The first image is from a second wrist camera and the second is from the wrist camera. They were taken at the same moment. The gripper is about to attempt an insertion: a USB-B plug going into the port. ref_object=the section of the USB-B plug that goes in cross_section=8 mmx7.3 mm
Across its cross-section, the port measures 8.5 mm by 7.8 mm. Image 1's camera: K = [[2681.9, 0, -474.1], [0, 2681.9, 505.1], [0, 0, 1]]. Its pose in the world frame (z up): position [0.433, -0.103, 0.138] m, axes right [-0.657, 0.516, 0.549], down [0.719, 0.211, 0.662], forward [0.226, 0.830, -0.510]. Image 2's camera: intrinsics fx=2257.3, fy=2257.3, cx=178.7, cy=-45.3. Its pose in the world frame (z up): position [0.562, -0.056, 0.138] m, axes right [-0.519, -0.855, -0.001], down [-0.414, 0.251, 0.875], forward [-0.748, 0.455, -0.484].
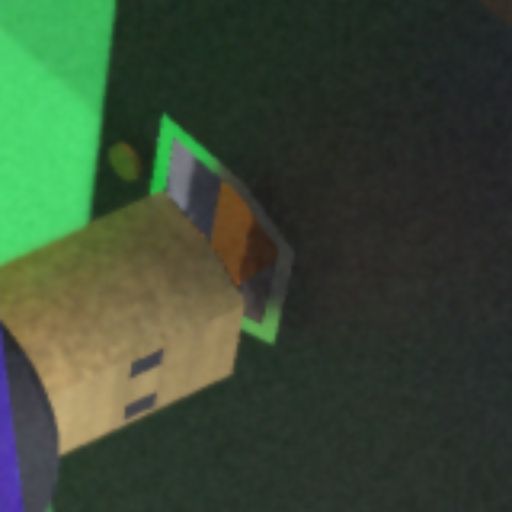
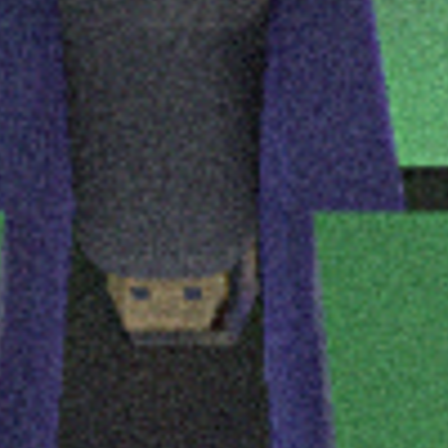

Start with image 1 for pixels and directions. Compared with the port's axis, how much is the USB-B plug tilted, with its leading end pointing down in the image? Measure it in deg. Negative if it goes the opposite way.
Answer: +6
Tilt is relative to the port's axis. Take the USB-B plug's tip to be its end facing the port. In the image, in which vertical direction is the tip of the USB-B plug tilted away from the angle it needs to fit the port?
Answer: Down
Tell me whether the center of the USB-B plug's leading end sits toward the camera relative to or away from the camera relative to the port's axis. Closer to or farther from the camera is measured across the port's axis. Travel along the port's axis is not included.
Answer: Away
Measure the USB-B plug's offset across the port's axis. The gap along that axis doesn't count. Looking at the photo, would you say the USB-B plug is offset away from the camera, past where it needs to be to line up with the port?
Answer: Yes
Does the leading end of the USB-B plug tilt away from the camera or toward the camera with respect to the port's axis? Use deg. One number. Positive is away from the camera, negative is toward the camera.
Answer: -4
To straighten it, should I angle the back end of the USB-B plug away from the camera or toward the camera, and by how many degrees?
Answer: Toward the camera, 4 degrees
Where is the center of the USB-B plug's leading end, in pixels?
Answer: [199, 287]
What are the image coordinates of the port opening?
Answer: [217, 239]
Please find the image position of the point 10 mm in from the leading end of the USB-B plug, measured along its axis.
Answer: [27, 368]
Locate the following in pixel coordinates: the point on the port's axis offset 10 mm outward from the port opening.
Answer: [61, 335]
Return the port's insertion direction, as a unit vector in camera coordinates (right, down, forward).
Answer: [0.83, -0.50, 0.25]
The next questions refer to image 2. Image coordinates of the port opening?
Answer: [184, 279]
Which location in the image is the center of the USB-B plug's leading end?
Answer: [166, 284]
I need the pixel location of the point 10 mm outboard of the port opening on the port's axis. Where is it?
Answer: [186, 227]
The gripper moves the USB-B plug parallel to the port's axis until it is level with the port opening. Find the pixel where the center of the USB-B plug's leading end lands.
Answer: [166, 294]
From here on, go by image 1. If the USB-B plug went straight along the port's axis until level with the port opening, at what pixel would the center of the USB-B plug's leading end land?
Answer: [229, 269]
